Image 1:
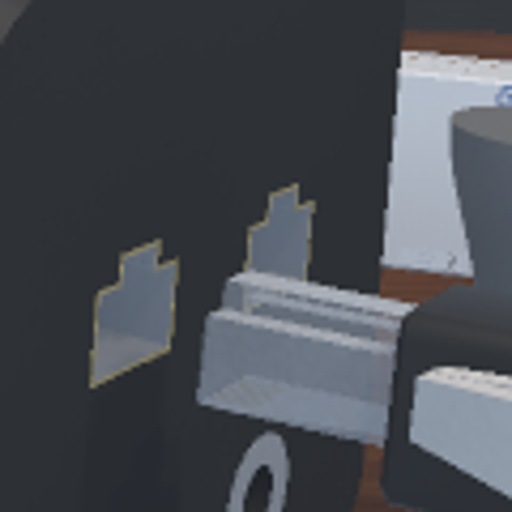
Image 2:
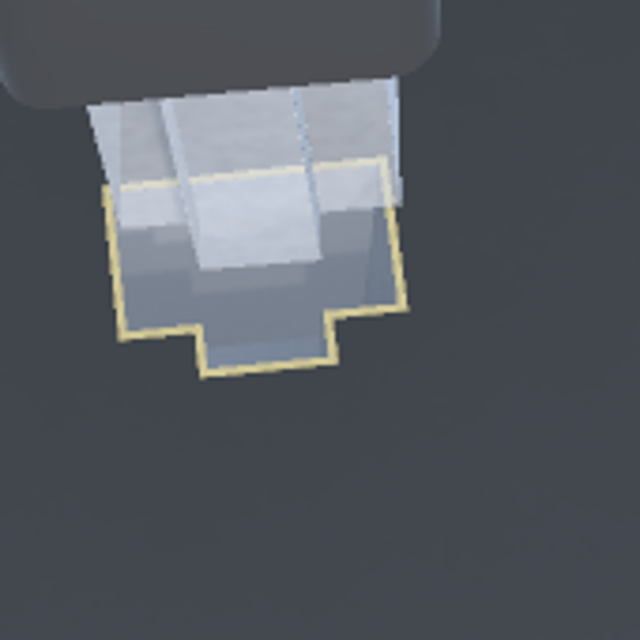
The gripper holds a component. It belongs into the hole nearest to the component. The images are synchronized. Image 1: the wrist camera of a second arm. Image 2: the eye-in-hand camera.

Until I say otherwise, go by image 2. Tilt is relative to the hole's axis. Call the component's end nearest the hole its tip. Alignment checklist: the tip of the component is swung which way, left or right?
right
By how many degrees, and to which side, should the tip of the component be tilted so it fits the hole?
7° to the left
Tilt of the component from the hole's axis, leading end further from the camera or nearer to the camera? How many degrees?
further, 1 deg
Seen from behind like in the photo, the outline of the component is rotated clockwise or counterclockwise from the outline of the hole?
clockwise
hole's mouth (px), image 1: x=134, y=321
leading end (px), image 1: x=225, y=345
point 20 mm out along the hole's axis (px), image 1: x=368, y=385
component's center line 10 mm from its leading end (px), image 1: x=351, y=373
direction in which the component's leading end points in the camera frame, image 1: [-0.90, -0.11, 0.42]
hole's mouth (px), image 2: x=253, y=248
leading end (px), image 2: x=259, y=149
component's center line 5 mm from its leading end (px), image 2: x=246, y=83
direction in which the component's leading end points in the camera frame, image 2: [0.18, 0.26, 0.95]
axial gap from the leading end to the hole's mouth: 8.1 mm
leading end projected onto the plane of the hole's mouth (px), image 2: x=254, y=249
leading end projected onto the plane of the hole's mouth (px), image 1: x=134, y=320
